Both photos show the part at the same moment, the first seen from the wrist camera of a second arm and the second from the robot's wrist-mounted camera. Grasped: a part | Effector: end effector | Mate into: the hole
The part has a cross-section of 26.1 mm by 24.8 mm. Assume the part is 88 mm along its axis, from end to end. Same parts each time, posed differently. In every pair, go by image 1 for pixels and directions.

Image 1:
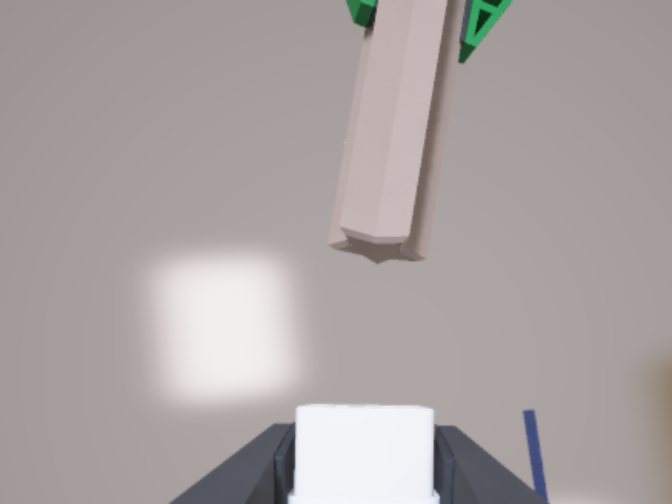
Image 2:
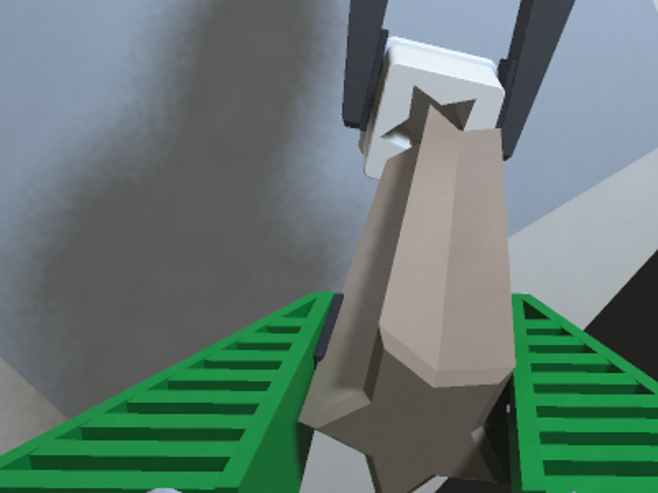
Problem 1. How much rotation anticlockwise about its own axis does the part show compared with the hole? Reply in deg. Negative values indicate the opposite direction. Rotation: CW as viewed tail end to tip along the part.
-4
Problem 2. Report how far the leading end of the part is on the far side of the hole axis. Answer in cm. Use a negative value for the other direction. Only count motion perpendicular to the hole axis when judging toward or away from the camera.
-0.74
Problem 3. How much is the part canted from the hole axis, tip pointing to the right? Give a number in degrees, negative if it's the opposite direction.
-8
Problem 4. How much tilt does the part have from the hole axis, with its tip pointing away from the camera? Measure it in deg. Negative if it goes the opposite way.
-1
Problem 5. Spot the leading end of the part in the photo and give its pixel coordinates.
[375, 251]

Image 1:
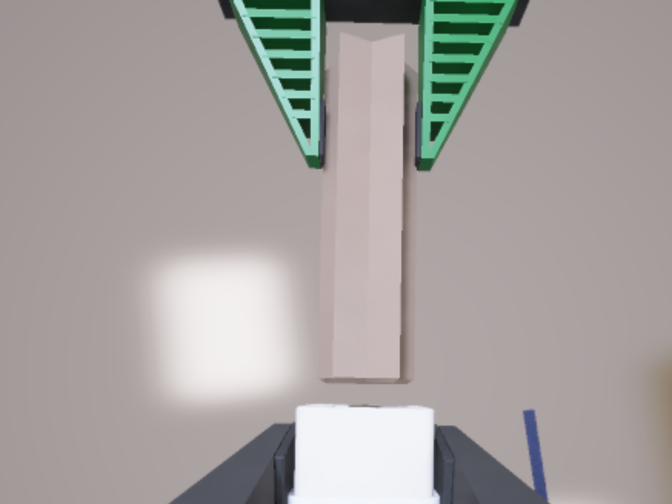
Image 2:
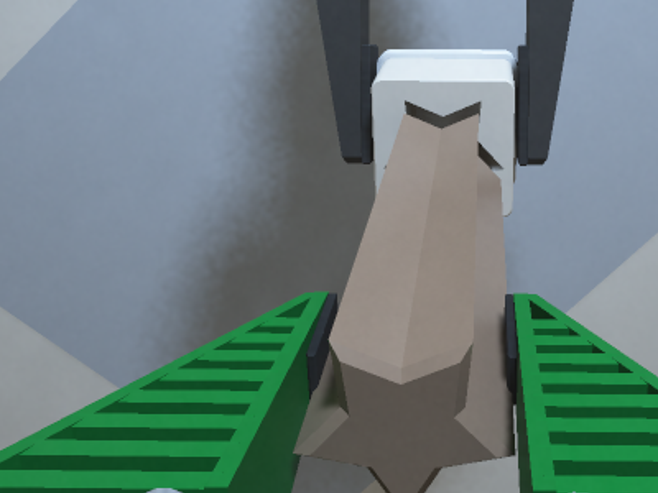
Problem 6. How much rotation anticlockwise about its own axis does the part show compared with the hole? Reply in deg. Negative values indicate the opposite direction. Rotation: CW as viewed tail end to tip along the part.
0
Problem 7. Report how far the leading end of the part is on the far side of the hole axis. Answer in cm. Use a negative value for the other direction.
0.00
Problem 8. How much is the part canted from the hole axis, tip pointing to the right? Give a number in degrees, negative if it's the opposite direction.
0
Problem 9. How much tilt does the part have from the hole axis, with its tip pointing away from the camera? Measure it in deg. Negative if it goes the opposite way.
0
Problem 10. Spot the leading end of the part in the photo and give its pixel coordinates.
[365, 383]
